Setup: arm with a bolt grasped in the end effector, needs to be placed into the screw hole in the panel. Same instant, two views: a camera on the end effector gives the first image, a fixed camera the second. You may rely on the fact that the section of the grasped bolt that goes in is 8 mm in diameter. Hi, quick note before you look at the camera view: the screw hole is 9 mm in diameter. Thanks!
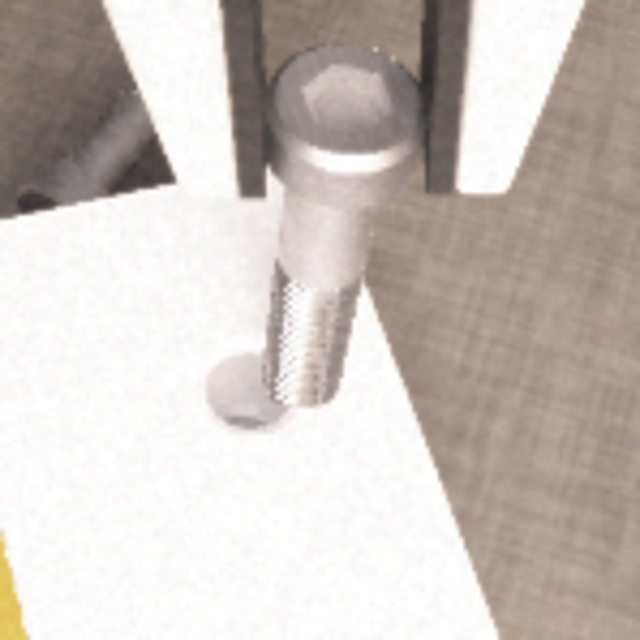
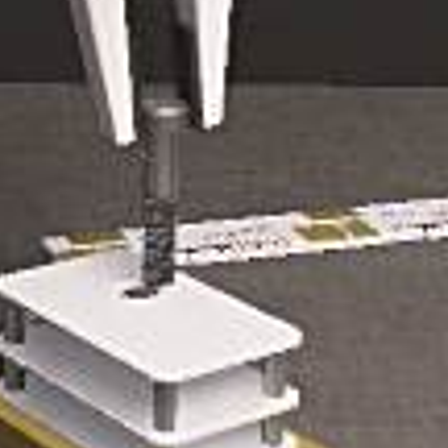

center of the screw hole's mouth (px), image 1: (249, 384)
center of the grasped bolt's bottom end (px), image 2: (158, 282)
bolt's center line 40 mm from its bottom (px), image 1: (343, 125)
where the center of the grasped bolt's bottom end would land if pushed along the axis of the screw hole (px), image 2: (158, 286)
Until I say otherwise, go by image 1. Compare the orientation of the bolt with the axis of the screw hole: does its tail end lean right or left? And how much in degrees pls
0°
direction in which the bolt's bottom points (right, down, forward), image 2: [-0.03, 0.96, 0.27]
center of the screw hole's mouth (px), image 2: (138, 289)
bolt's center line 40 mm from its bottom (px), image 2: (161, 116)
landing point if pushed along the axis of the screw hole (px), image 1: (300, 383)
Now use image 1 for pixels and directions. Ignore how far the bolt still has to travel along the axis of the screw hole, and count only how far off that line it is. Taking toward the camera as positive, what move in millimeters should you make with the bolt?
0.8 mm
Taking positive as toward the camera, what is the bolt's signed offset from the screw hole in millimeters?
-0.8 mm
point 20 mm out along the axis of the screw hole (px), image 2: (139, 207)
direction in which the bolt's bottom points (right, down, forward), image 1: [-0.09, 0.48, 0.87]
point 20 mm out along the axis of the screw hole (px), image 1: (261, 273)
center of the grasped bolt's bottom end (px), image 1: (301, 378)
